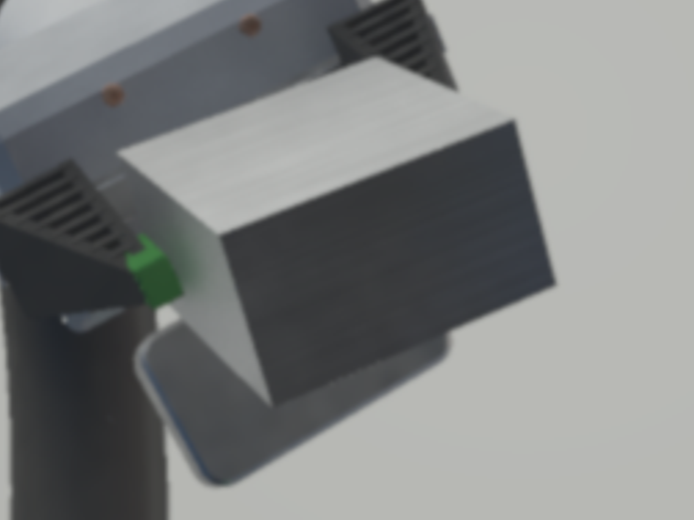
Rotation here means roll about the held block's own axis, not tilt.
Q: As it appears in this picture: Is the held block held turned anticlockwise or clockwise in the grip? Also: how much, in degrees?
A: Clockwise, 7.5°
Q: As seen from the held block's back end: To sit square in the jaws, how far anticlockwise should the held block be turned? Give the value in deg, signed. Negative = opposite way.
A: -7.5
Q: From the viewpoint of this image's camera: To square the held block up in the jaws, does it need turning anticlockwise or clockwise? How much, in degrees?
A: Anticlockwise, 7.5°
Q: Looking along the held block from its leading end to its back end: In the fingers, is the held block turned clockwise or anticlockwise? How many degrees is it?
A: Clockwise, 7.5°
